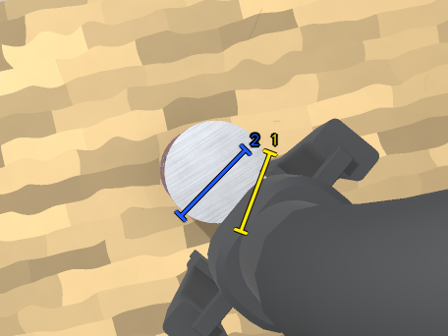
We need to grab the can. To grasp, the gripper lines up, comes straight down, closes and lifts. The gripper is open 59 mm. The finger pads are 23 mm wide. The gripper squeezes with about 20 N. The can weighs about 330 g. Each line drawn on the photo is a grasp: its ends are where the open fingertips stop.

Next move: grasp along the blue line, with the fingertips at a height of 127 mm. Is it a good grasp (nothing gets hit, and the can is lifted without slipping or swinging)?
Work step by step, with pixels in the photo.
Open fingertips: (180, 216) and (245, 149)
Way in: clear.
Between the pads: nothing. They close 5 mm short of it.
Answer: No.
